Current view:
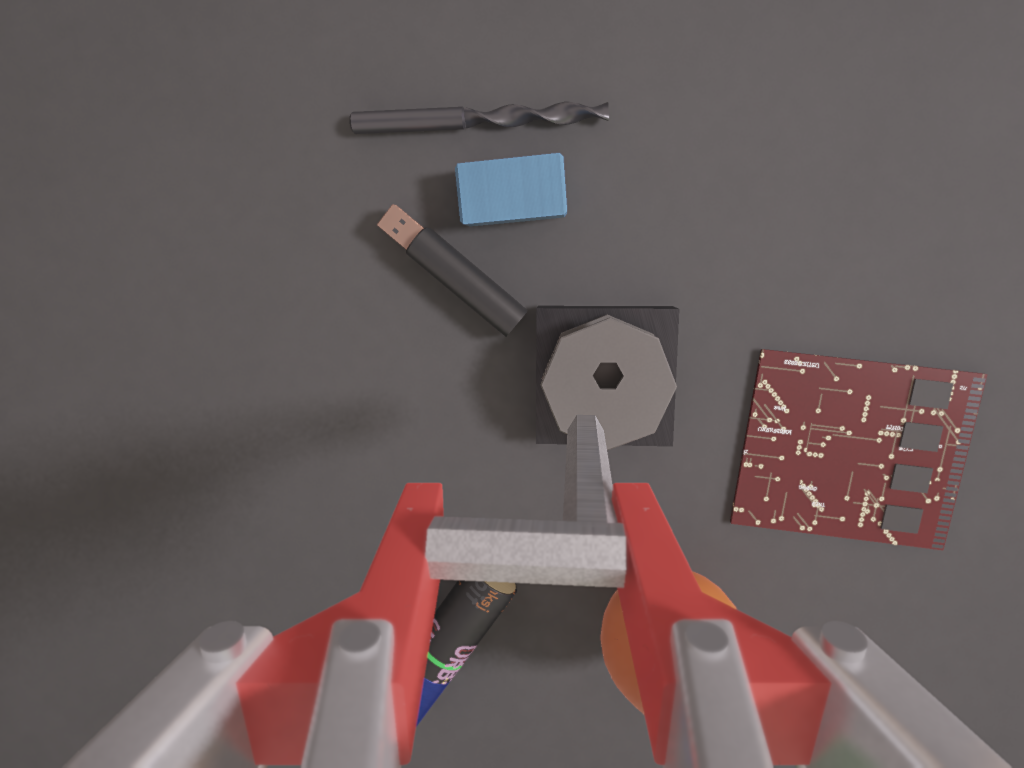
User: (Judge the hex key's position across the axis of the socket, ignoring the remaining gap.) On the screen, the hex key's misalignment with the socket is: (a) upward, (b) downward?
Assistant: (b) downward
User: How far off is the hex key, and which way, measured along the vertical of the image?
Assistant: 6.5 mm toward the bottom
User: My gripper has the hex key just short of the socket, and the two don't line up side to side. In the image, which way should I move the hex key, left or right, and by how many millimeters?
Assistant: Right, 7.7 mm
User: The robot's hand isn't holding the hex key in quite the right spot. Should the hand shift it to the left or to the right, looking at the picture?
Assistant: It should shift it to the right.
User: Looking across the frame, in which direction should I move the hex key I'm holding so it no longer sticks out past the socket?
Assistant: To the right.
